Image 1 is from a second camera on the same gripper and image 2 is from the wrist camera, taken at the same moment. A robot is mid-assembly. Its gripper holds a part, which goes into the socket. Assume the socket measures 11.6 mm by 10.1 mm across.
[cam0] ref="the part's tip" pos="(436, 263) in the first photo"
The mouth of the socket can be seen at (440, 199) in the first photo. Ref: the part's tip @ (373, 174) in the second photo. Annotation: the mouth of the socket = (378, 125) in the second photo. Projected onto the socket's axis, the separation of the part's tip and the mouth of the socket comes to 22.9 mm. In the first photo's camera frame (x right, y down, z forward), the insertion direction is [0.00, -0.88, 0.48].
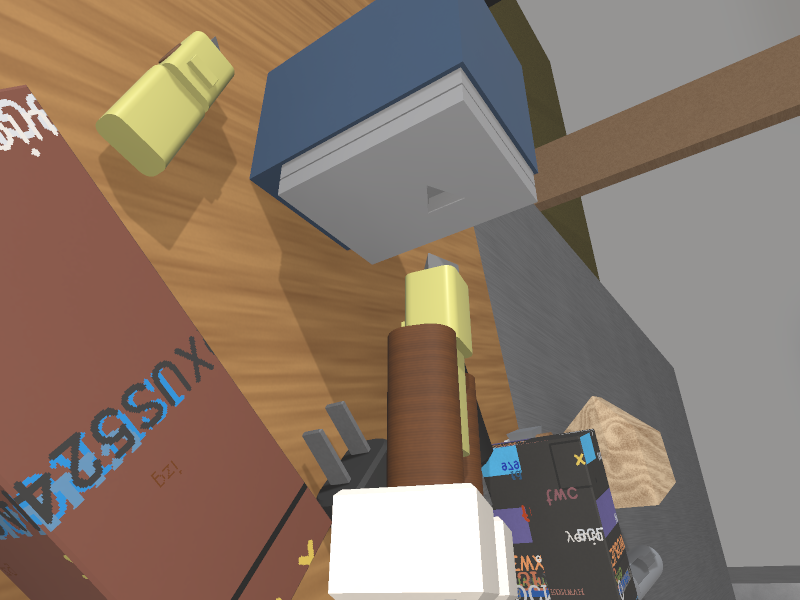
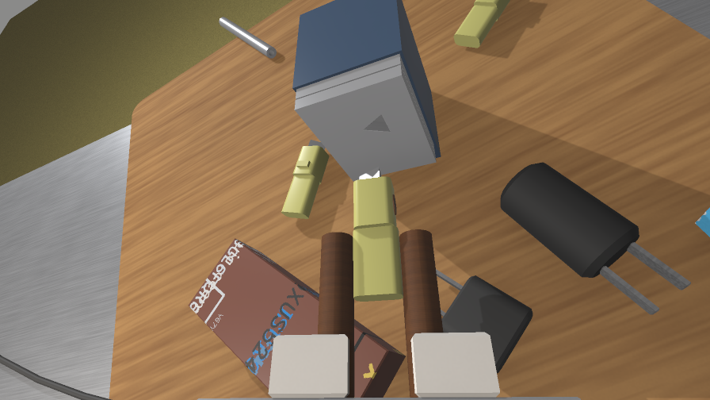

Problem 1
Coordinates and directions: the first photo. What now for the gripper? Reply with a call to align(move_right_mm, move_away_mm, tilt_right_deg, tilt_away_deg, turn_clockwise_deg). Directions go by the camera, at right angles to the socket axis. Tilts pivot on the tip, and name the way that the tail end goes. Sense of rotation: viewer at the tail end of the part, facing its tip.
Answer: align(1.6, 2.5, 0, 0, -10)
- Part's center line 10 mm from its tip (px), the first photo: (437, 297)
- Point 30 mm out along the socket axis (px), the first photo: (443, 292)
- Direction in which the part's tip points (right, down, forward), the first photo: [0.00, -0.88, 0.48]
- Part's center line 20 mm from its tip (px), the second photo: (375, 220)
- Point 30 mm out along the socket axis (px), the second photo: (381, 188)
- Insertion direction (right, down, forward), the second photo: [-0.01, -0.88, 0.48]
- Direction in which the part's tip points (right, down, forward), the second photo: [-0.01, -0.88, 0.48]
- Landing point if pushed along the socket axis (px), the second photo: (371, 128)
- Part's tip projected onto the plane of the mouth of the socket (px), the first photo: (433, 193)
